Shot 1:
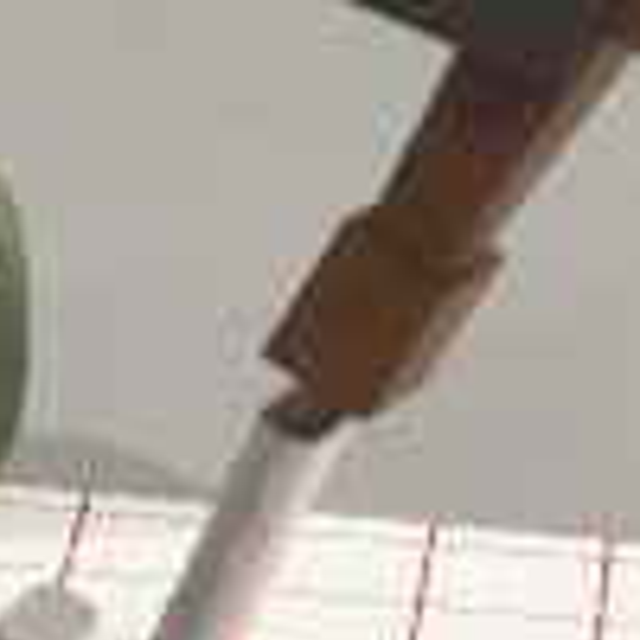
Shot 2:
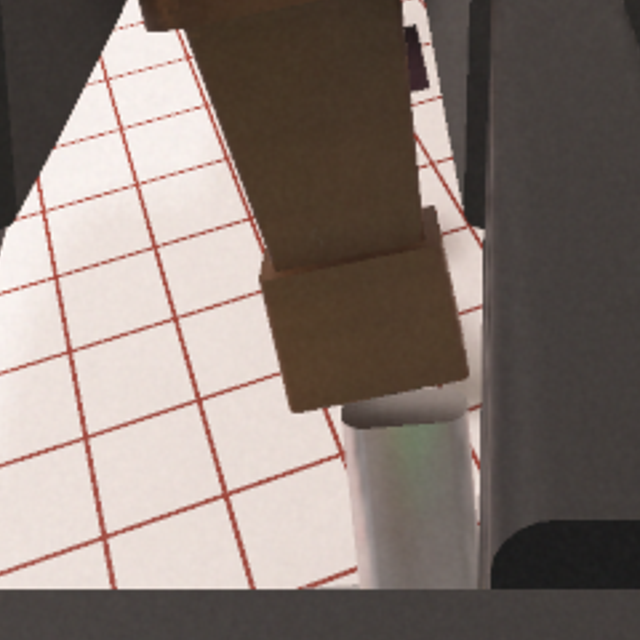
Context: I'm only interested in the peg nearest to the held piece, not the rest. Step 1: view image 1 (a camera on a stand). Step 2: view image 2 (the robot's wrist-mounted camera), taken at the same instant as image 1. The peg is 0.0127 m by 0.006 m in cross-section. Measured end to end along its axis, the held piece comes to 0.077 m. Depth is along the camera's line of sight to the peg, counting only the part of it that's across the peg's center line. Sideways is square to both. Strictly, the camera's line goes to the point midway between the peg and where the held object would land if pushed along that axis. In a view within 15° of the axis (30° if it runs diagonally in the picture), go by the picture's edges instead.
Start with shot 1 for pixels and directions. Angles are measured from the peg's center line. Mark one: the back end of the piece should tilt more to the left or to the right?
left
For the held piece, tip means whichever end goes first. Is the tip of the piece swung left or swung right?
It's swung left.
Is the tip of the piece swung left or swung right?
It's swung left.
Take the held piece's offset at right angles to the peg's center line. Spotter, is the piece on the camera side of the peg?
No
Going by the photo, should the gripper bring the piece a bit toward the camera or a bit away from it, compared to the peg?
A bit toward the camera, 1.9 mm.
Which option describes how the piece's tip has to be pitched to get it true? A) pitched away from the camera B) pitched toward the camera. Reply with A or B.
A
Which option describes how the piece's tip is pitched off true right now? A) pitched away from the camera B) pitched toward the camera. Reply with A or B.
B
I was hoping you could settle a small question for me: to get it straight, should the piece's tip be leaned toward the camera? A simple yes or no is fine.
No
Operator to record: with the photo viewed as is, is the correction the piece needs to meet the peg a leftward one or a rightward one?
Leftward
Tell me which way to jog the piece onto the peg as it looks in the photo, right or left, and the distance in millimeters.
Left, 1.1 millimeters
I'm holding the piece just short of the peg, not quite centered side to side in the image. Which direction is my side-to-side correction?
Leftward.
